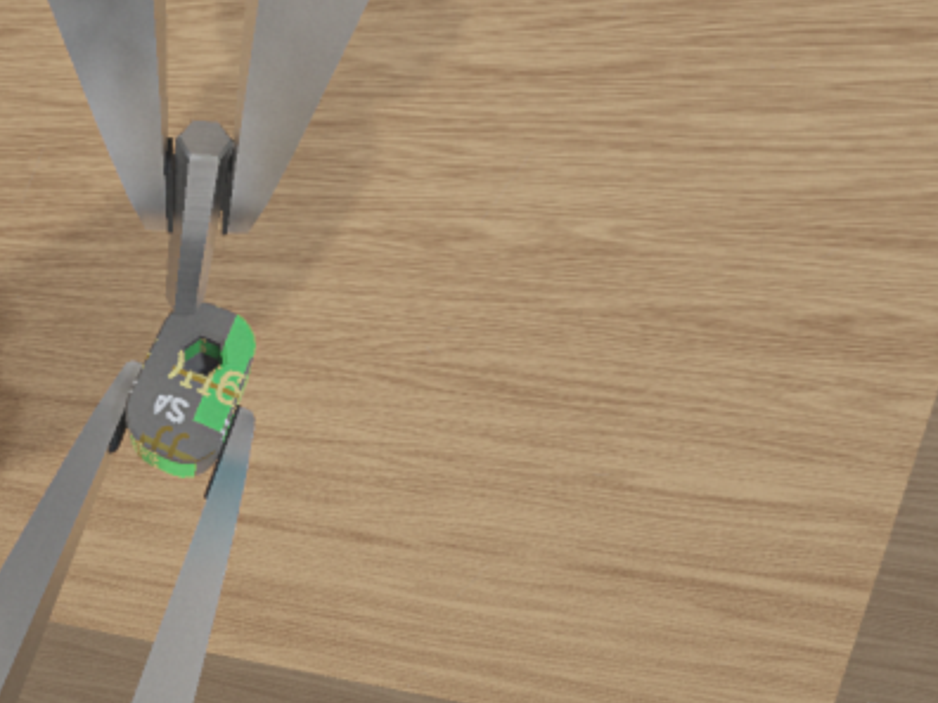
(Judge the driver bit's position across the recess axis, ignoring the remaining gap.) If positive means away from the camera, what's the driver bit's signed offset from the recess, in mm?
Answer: +13 mm

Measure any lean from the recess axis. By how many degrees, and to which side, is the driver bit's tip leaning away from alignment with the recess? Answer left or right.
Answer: 3 degrees, left

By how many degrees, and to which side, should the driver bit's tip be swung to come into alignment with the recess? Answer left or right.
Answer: 3 degrees, right

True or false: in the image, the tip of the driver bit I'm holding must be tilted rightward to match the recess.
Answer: True

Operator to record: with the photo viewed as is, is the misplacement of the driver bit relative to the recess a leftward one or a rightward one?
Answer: Leftward

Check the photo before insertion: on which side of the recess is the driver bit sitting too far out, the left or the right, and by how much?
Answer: The left, 5 mm

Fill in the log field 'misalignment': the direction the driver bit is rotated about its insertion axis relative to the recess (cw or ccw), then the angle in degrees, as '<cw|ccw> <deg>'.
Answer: ccw 21
